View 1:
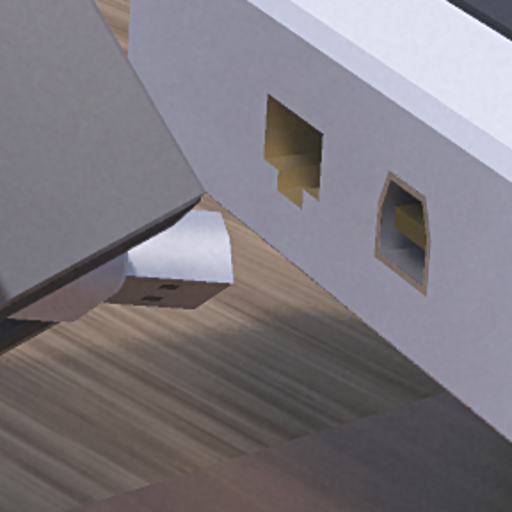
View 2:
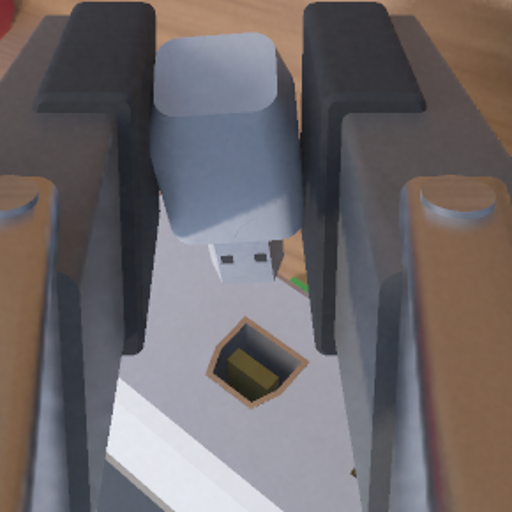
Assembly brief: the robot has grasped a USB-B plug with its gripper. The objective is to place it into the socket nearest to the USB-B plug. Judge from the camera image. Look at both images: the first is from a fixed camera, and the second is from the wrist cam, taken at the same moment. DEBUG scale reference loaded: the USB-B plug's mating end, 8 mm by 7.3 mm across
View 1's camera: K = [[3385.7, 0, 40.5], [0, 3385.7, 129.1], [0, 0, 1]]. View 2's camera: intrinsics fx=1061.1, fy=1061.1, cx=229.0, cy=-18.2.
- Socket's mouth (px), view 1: (403, 230)
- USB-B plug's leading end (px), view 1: (212, 259)
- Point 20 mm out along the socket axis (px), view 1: (215, 256)
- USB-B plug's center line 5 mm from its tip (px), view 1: (164, 255)
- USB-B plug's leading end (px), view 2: (247, 253)
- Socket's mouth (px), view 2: (252, 364)
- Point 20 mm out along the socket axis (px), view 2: (253, 260)
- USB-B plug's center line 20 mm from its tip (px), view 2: (229, 153)
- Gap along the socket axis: 0.0206 m
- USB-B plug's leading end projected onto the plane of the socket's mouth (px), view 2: (247, 361)
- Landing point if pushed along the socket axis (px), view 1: (407, 231)

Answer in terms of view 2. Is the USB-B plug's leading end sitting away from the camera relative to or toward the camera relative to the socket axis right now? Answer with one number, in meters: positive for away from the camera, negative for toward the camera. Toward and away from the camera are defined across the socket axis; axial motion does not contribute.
+0.0004

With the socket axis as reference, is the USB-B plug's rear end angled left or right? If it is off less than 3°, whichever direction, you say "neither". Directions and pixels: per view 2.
Left

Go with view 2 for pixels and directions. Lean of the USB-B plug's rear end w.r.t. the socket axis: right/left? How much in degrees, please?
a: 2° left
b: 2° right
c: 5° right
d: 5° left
d

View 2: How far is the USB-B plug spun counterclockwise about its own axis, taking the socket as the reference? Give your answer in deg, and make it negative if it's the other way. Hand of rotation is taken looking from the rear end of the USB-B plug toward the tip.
+40

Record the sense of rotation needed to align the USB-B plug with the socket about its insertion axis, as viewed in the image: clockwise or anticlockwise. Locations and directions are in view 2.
clockwise

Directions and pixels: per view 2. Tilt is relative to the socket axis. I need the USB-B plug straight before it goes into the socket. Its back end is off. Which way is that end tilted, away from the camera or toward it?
Toward the camera.

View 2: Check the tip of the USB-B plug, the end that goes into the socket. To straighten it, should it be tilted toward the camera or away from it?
Toward the camera

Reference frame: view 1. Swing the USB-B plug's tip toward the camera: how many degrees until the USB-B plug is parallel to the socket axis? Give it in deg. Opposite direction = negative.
+3

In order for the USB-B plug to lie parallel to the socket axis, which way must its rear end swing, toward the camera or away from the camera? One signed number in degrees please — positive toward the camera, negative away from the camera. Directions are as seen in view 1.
-3

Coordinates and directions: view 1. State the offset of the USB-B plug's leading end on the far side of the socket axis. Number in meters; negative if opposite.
-0.0007

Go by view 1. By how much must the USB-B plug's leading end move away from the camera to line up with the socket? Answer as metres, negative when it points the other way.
+0.0007
